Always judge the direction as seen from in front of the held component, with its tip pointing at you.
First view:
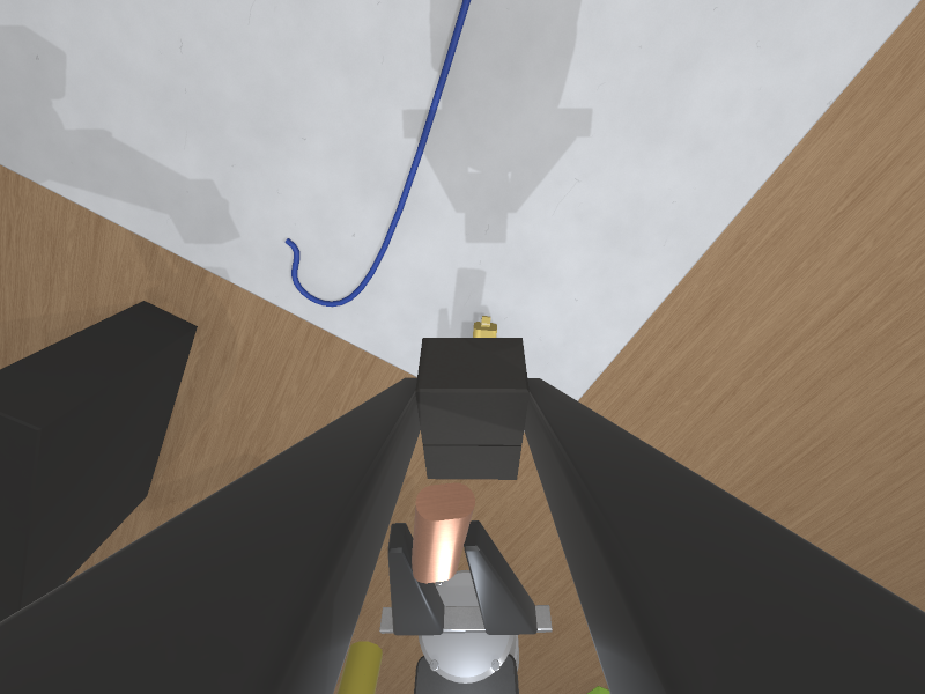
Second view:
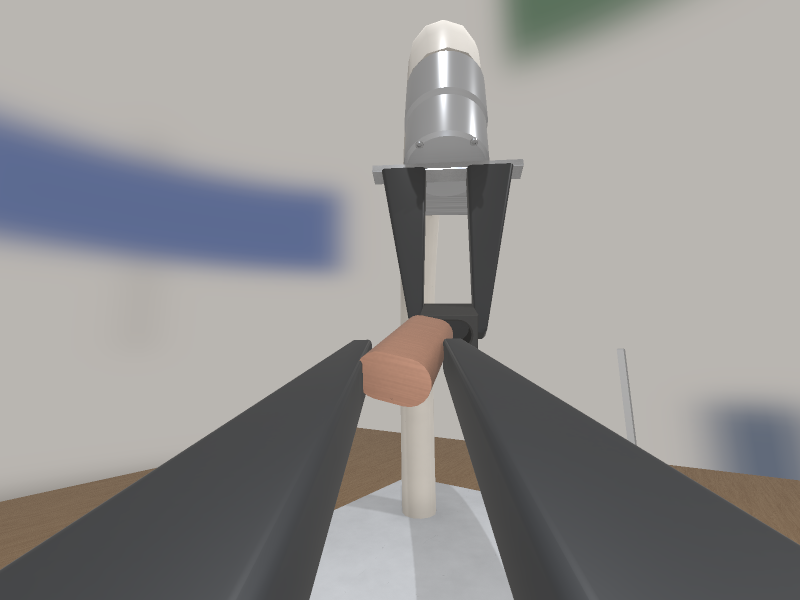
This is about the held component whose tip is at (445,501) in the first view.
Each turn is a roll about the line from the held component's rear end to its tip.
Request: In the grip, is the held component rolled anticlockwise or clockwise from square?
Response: Anticlockwise
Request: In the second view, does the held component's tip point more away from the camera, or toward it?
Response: Away
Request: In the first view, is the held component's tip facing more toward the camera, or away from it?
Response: Toward
